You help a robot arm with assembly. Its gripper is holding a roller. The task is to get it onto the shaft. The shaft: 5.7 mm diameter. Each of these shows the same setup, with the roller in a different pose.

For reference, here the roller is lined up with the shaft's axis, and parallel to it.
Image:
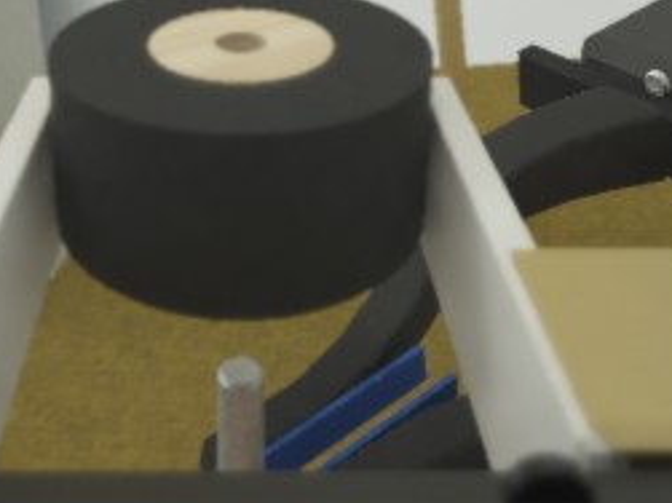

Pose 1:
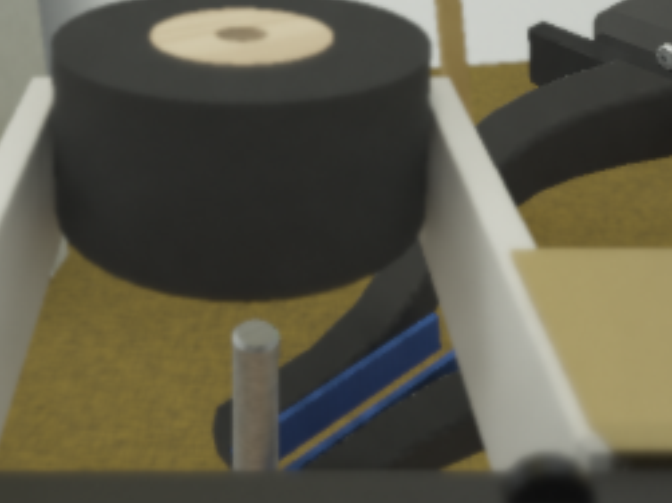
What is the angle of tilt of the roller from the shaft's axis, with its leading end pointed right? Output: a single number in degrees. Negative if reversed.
0
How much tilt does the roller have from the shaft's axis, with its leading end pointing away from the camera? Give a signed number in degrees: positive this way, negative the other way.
-5
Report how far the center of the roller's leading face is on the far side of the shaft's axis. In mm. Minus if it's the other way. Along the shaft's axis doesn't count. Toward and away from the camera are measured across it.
-0.2
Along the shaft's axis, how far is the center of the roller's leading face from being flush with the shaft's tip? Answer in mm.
17.9 mm

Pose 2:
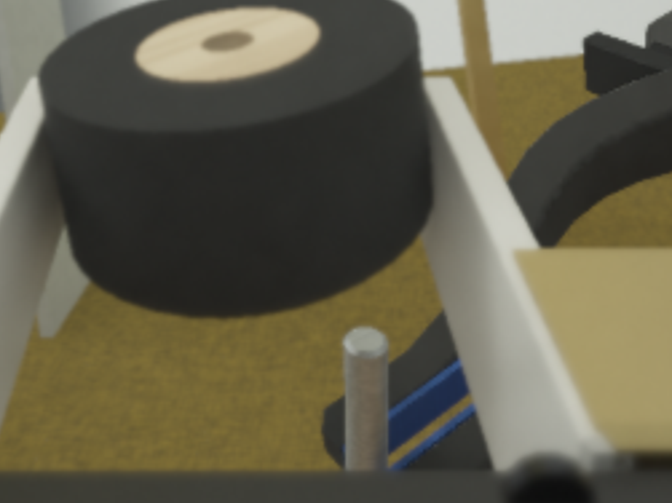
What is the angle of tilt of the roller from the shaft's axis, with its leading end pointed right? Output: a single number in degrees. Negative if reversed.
5
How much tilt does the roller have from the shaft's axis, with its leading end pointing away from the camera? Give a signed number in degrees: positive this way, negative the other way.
-1
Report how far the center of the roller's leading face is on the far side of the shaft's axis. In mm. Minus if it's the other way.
-8.6
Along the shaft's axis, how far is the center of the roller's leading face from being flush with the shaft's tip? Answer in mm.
25.3 mm

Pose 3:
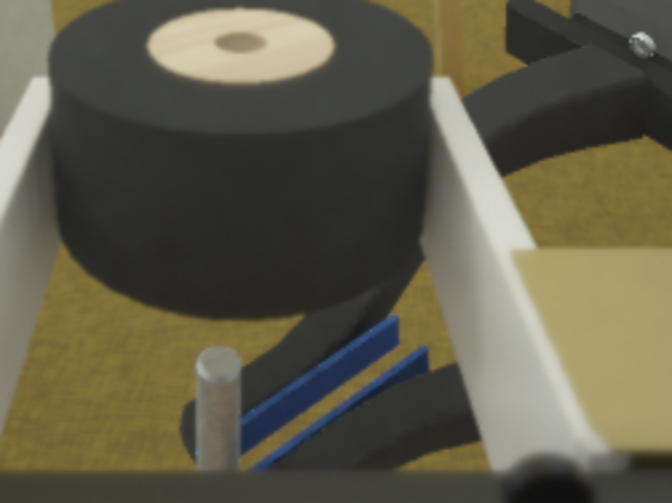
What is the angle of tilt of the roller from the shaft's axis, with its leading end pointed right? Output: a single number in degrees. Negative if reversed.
1
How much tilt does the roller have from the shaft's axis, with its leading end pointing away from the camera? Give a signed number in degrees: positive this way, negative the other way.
-8
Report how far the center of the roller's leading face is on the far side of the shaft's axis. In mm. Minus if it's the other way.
0.0
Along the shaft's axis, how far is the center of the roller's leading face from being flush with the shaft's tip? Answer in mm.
24.9 mm

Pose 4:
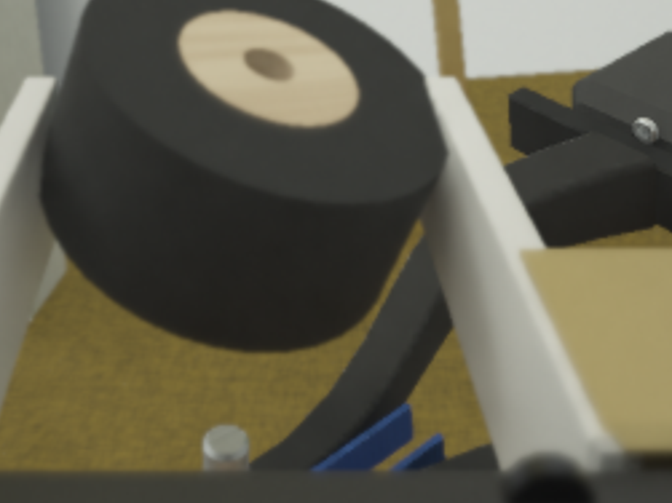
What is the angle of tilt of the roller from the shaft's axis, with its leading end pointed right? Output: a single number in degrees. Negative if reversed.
-17
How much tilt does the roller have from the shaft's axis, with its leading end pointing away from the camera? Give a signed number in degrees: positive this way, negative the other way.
10
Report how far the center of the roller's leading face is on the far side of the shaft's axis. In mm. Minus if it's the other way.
1.8
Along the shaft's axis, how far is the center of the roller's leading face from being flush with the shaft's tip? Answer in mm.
31.1 mm

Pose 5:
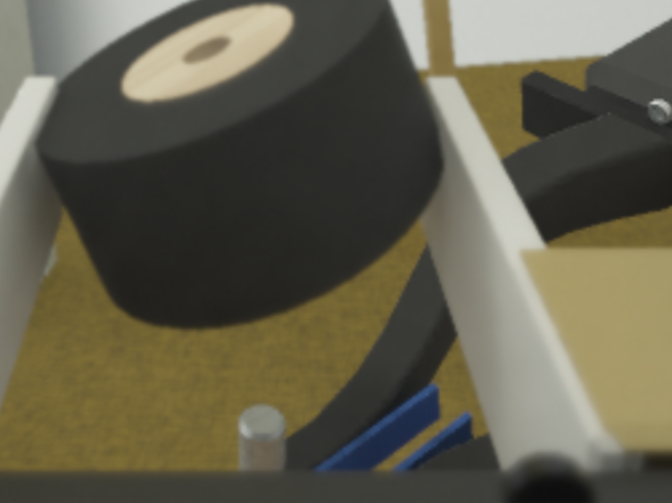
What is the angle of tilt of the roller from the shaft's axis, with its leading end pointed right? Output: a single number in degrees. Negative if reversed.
22
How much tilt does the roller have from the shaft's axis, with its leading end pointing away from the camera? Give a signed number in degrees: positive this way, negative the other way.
0
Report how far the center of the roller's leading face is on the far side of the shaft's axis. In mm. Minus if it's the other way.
0.7
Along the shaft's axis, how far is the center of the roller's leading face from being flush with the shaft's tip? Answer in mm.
29.8 mm

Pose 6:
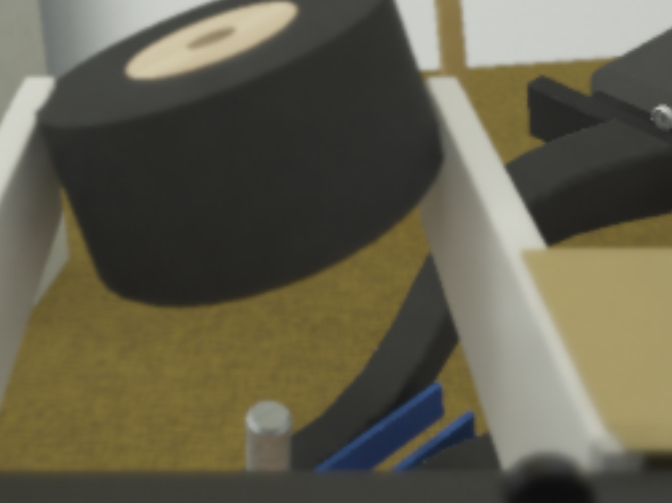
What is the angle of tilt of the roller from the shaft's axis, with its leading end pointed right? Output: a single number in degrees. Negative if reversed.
20
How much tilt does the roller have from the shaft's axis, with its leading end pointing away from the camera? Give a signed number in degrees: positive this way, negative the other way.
-7
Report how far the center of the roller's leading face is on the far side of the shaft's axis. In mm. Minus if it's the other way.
-2.9
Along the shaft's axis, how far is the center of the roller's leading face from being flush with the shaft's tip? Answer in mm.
32.7 mm
